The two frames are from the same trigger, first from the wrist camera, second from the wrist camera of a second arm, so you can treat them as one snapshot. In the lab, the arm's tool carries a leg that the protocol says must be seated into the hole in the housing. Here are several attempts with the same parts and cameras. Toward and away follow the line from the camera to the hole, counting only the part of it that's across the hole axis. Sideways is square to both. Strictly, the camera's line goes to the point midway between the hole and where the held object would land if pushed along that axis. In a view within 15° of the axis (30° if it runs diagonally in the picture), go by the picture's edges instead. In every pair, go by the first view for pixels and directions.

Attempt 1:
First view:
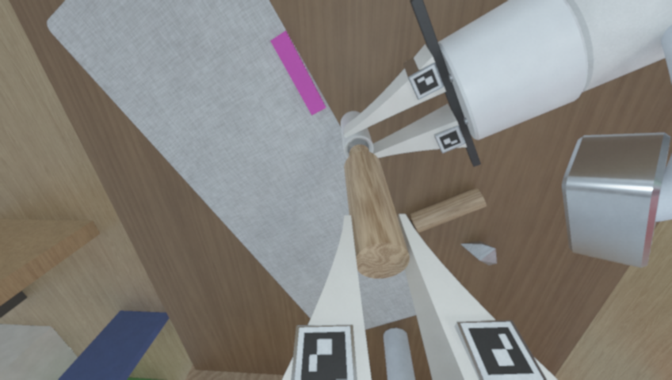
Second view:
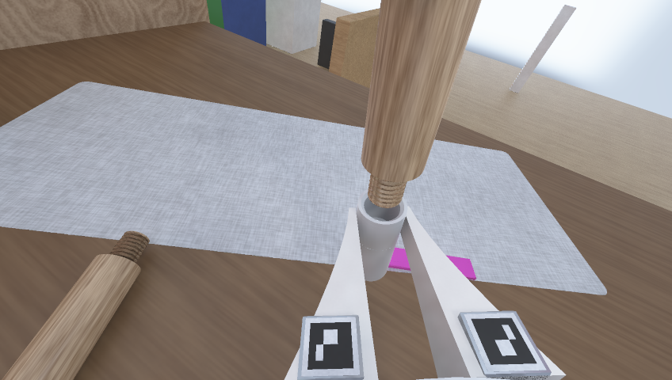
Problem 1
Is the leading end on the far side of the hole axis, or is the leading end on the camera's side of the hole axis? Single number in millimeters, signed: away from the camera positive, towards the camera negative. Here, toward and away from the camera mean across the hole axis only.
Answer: 0

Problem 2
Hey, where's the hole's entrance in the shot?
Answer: [358, 149]

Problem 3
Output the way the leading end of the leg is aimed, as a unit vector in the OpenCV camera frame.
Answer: [-0.02, -0.57, 0.82]

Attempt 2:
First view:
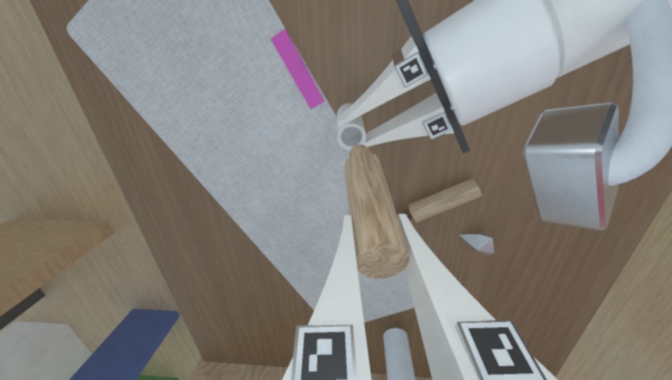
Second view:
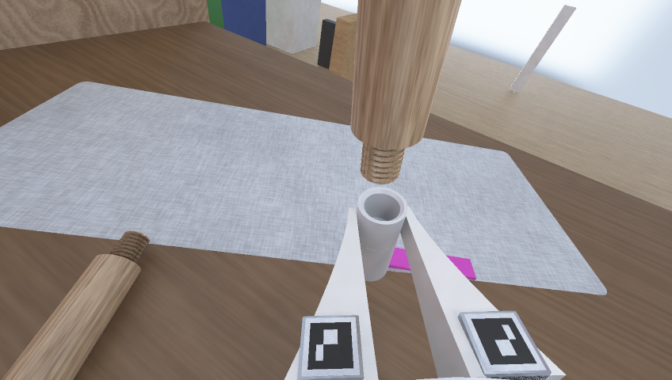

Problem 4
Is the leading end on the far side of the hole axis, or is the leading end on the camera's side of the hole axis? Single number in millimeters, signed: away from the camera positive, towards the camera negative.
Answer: +4

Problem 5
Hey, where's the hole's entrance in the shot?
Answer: [351, 137]

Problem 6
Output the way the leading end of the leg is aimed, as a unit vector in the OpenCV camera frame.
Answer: [-0.02, -0.57, 0.82]

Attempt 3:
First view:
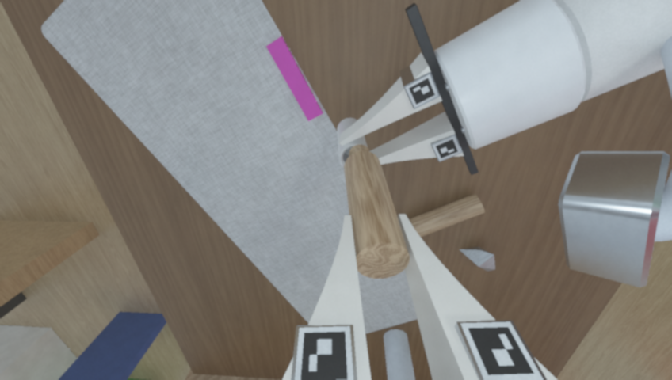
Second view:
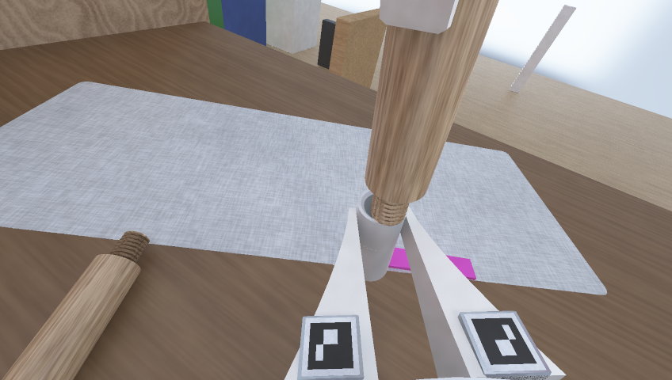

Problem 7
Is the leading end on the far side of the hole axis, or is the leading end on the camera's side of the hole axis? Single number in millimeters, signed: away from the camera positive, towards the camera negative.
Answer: -3

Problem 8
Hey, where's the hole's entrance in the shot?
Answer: [354, 158]

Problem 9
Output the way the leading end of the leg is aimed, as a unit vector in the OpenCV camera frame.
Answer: [-0.02, -0.57, 0.82]

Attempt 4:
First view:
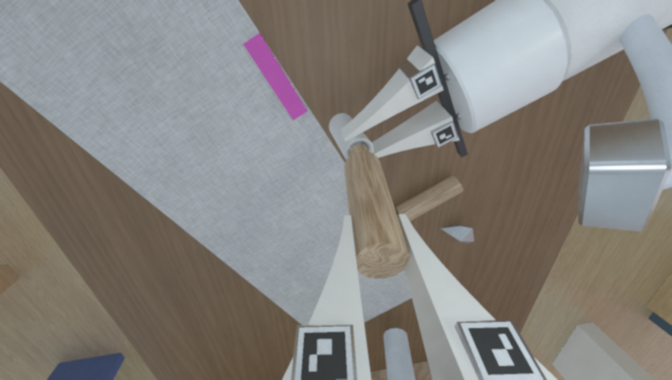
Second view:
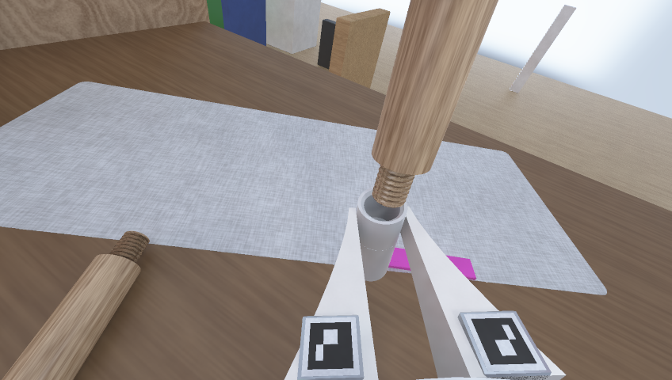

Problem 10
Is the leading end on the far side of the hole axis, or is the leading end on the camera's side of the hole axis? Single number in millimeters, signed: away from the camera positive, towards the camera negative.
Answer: -2

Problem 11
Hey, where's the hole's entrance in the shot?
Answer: [359, 152]

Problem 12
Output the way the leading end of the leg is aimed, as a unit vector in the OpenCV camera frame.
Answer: [-0.02, -0.57, 0.82]

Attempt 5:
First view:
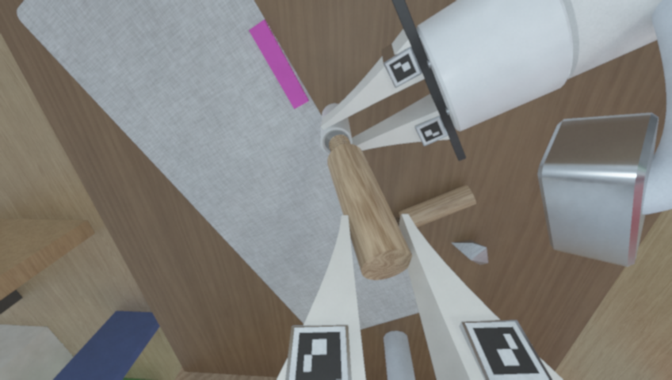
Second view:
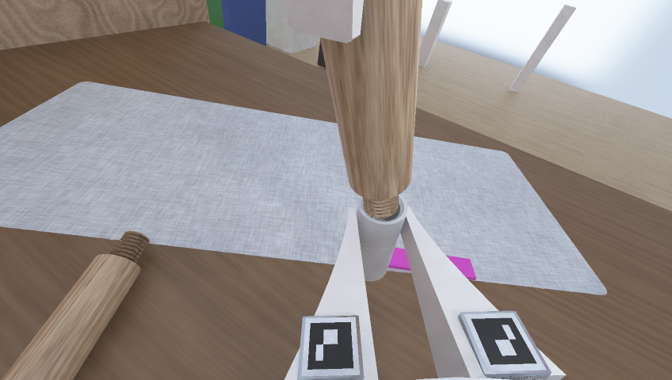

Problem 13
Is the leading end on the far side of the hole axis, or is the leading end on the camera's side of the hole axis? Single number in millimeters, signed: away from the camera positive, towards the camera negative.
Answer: 0

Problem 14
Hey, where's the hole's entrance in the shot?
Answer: [336, 142]

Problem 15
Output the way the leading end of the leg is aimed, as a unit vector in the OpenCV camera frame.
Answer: [-0.20, -0.66, 0.73]

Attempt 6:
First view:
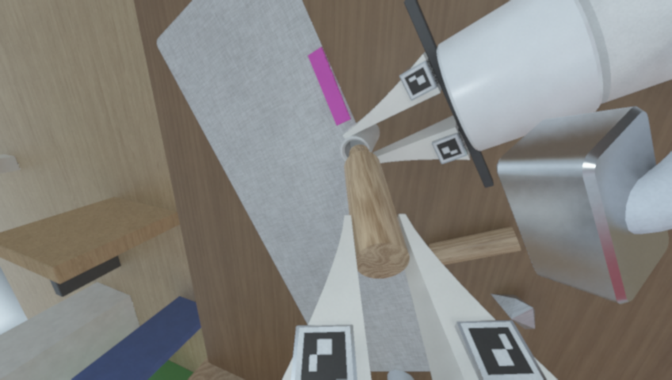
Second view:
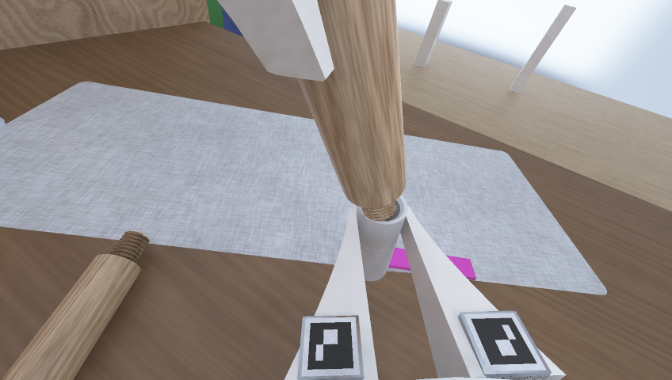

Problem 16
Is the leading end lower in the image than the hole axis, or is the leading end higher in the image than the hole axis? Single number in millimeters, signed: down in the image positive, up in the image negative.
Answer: 0

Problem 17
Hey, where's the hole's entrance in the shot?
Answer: [354, 151]

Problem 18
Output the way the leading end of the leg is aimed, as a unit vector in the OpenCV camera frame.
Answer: [-0.02, -0.57, 0.82]
